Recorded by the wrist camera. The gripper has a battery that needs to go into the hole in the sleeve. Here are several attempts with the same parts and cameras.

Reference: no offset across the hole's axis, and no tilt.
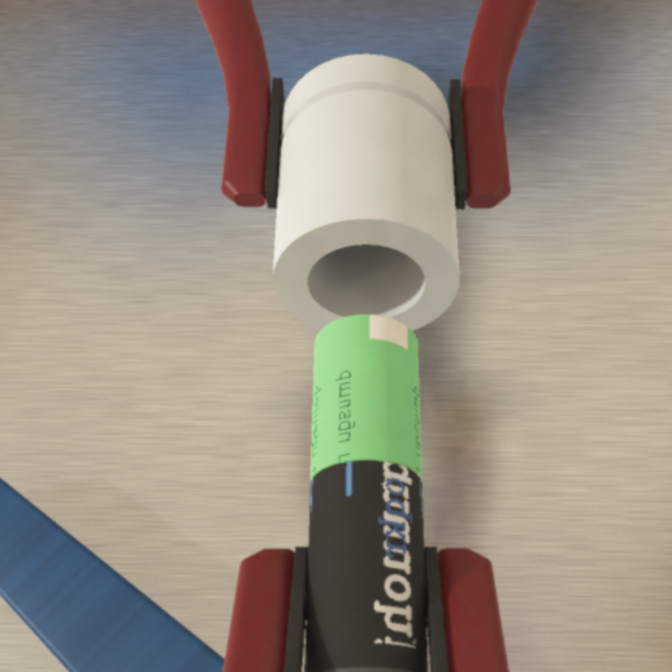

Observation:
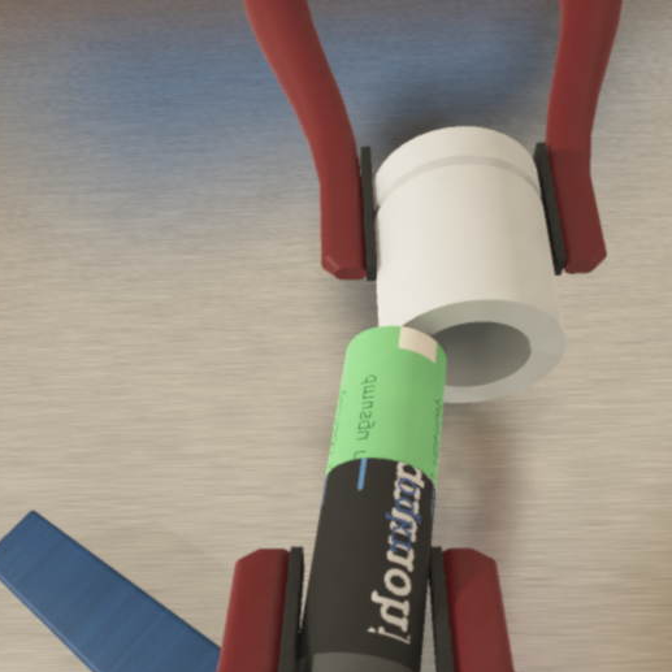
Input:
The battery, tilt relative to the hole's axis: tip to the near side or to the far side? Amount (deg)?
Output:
7 degrees to the far side
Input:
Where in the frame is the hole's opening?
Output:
[472, 356]
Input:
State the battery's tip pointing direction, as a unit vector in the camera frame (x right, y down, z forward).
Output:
[0.11, -0.84, 0.53]

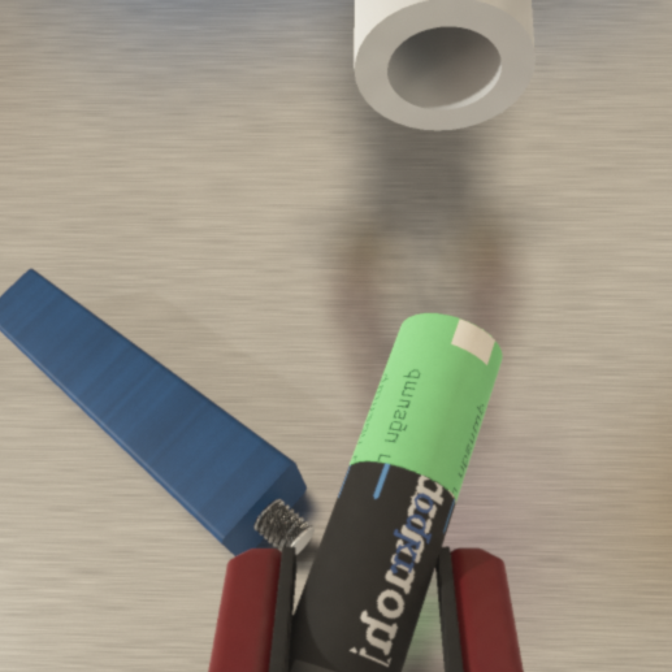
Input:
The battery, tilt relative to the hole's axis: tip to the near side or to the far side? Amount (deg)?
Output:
6 degrees to the far side
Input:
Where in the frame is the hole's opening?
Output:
[444, 70]
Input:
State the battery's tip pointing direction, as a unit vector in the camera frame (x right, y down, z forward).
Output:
[0.32, -0.89, 0.33]

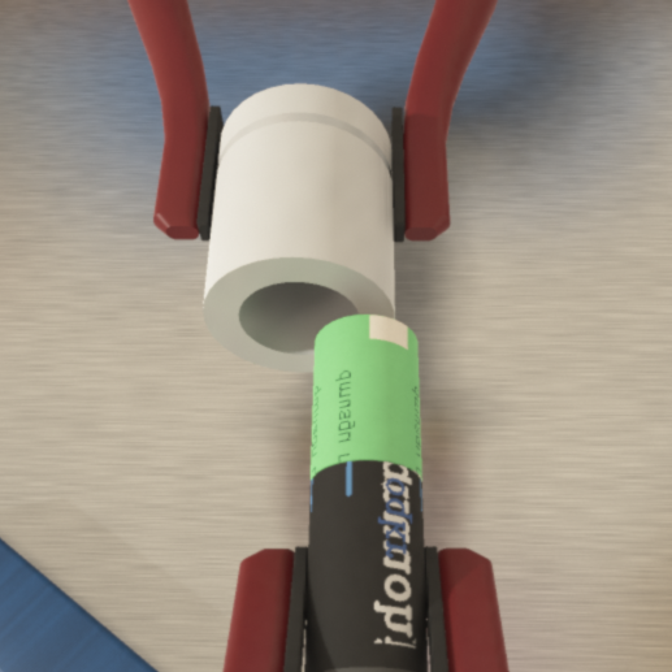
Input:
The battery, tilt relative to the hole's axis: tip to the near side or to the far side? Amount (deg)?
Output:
0 degrees
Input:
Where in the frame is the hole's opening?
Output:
[299, 320]
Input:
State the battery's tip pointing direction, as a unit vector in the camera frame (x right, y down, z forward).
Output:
[-0.01, -0.90, 0.44]

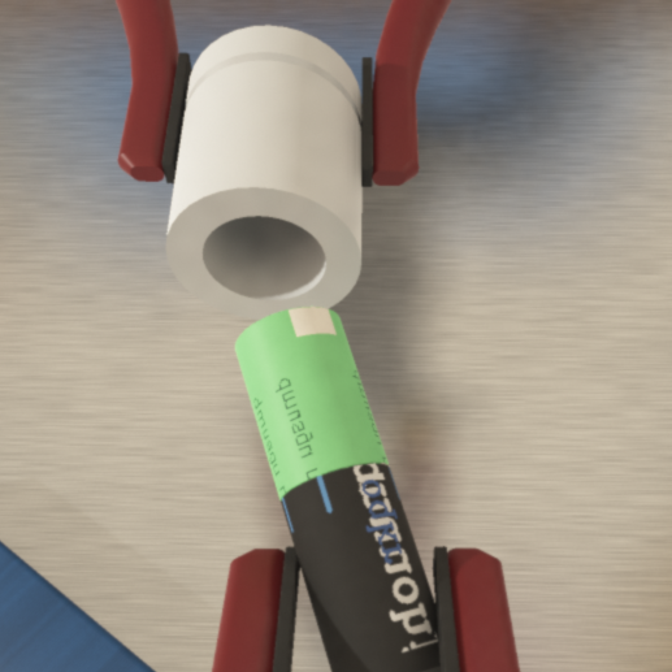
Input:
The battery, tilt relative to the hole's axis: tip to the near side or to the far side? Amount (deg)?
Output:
10 degrees to the near side
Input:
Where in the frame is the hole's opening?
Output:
[264, 260]
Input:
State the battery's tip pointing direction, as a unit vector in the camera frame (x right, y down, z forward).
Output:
[-0.31, -0.92, 0.24]

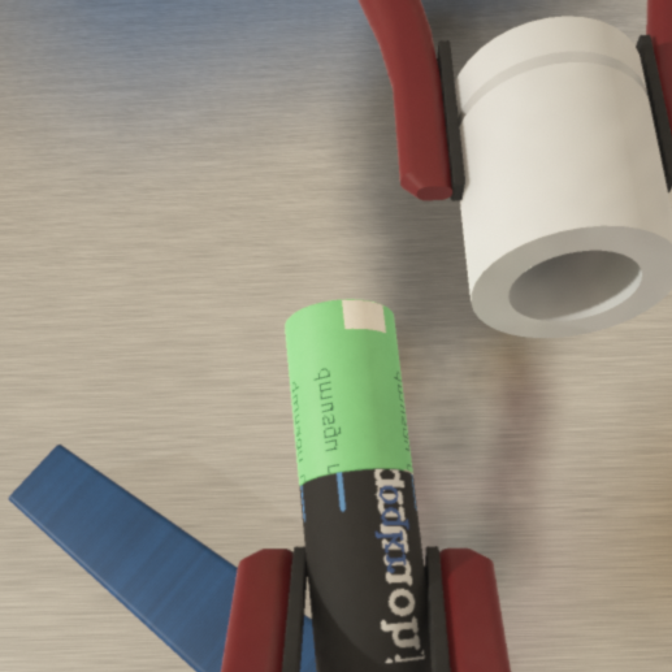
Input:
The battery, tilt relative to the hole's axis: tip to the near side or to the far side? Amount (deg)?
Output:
7 degrees to the near side
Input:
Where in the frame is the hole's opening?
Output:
[574, 288]
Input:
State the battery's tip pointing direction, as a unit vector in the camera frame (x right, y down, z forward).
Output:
[-0.11, -0.97, 0.22]

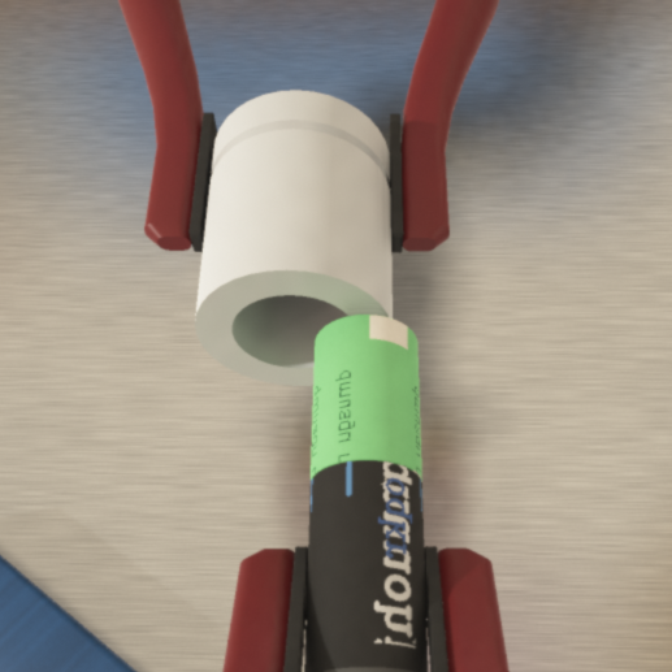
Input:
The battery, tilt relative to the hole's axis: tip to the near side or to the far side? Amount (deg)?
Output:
0 degrees
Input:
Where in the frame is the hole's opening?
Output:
[294, 334]
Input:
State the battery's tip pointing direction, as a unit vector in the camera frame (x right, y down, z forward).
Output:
[-0.01, -0.90, 0.44]
